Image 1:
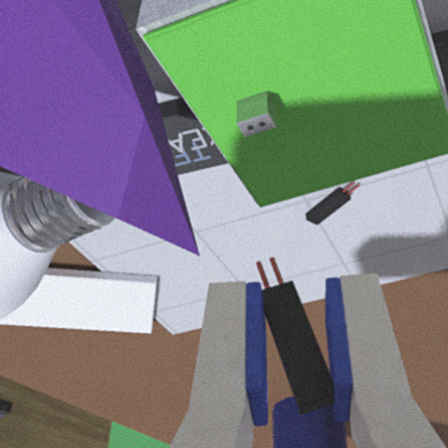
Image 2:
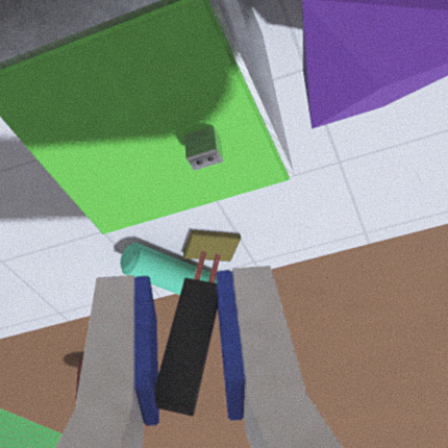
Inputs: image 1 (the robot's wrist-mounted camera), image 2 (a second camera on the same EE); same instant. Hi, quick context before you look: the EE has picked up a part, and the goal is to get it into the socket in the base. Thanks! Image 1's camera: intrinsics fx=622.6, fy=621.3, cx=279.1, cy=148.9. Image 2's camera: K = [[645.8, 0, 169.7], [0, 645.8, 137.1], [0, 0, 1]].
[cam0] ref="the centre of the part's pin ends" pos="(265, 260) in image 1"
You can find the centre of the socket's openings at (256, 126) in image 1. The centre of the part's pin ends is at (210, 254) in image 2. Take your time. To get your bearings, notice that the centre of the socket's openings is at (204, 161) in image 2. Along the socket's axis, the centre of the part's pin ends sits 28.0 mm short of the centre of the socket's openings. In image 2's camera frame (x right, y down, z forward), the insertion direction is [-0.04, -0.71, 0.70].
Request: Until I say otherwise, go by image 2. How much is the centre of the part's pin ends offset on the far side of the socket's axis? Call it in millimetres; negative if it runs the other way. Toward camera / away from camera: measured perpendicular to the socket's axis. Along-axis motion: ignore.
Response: -6.9

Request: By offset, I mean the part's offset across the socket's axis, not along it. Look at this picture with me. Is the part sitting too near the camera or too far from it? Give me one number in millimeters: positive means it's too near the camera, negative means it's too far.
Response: +6.9 mm

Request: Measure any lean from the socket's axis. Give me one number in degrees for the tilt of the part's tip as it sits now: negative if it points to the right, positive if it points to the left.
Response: -16°

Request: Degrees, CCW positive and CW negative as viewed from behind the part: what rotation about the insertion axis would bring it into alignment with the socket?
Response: 19°

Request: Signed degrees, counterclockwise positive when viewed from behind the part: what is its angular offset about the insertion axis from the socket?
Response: -19

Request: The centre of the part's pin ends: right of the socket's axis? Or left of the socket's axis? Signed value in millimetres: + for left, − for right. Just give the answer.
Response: +0.6

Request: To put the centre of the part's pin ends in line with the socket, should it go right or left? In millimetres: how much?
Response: 0.6 mm right

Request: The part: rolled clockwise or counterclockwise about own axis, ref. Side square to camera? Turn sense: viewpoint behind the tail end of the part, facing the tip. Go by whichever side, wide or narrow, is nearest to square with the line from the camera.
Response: Counterclockwise
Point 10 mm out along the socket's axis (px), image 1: (256, 162)
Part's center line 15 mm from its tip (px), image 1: (292, 333)
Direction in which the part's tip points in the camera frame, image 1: [-0.31, -0.67, 0.67]
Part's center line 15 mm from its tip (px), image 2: (191, 331)
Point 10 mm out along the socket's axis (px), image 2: (208, 198)
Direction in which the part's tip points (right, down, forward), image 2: [0.24, -0.70, 0.67]
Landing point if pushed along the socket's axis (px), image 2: (199, 139)
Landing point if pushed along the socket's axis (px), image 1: (262, 149)

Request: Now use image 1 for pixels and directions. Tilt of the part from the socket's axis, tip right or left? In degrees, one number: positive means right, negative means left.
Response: -16

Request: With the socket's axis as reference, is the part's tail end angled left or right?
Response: Right
